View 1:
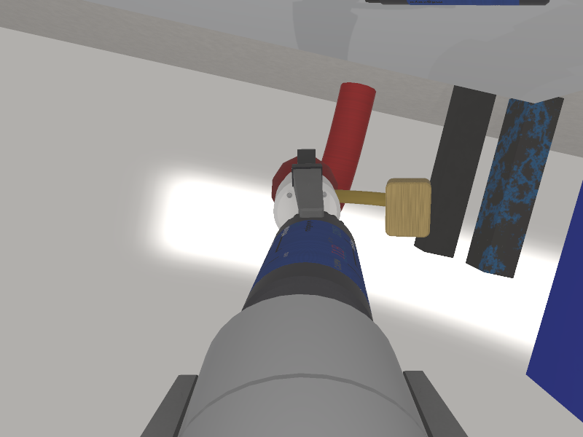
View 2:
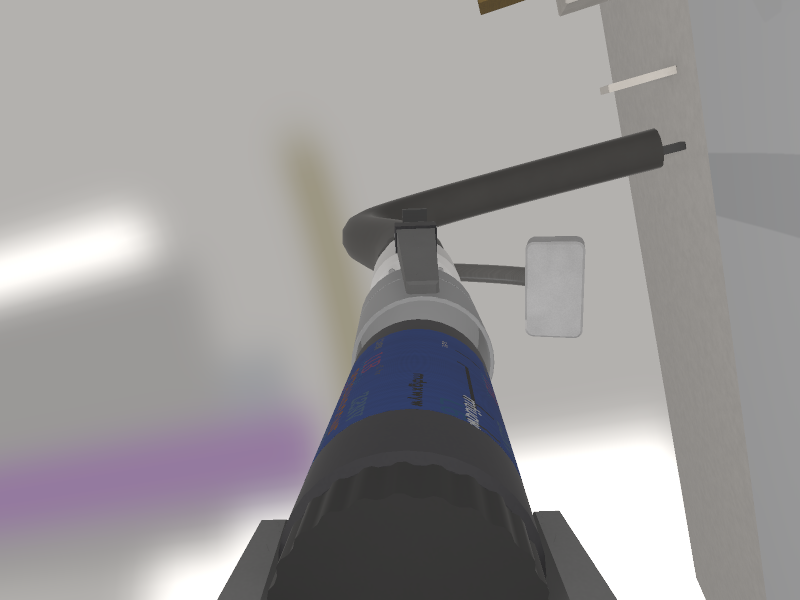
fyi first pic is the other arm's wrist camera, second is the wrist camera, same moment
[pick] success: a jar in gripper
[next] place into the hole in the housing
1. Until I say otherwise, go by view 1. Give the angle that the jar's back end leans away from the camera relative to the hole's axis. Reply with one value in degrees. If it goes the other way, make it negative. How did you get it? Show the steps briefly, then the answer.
Leading end at (304, 345)
50 mm back along its center line: (309, 294)
If it were straight, that would be at (302, 289)
The difference has a component of 4.6 px further from the camera
At about 1.73 px/mm, that's 4.6 / 1.73 = 2.7 mm
Its back end leans asin(2.7 / 50) = 3° that way, so its leading end points nearer to the camera
Answer: 3

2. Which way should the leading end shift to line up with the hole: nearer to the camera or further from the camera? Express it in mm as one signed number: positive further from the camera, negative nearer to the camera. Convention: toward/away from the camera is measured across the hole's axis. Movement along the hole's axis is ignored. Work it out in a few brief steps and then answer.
View 1: leading end at (304, 345), hole at (300, 382)
View 2: leading end at (419, 384), hole at (422, 365)
Let g be the gap along the axis, d the offset away from view 1's camera, and s the offset to the right in view 1
s ≈ 2.0 mm
In view 1 it looks 14.0 mm out along the axis: 0.62 g - 0.78 d + 0.01 s = 14.0
In view 2 it looks -2.4 mm across the axis (right is positive): -1.0 d + 0.09 s = -2.4
Solving: g = 25.8 mm, d = 2.6 mm
Answer: -2.6

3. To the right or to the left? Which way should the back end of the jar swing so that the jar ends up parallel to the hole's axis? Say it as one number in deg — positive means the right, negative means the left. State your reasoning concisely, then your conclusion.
Leading end at (304, 345)
50 mm back along its center line: (309, 294)
If it were straight, that would be at (302, 289)
The difference has a component of 7.4 px to the right
At about 1.91 px/mm, that's 7.4 / 1.91 = 3.9 mm
Its back end leans asin(3.9 / 50) = 4° that way, so its leading end points to the left
Answer: -4

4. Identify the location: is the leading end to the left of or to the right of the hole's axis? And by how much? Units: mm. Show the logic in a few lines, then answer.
Leading end at (304, 345), hole at (300, 382)
Gap along the axis ≈ 25.9 mm
Pushed straight in, it lands at (306, 388)
Its miss has a component of 5.8 px to the right
Scale that way ≈ 2.91 px/mm
Offset = 5.8 / 2.91 = 2.0 mm
Answer: Right, 2.0 mm
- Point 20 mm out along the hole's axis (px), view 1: (299, 348)
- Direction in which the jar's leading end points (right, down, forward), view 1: [-0.09, 0.23, -0.97]
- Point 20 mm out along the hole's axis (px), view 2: (424, 383)
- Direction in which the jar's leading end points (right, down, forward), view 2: [0.05, -0.20, 0.98]
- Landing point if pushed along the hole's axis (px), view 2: (417, 361)

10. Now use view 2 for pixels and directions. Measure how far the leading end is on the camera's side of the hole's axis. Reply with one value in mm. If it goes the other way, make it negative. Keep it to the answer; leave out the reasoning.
2.2

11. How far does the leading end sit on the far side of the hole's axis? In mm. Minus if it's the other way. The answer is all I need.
-2.2
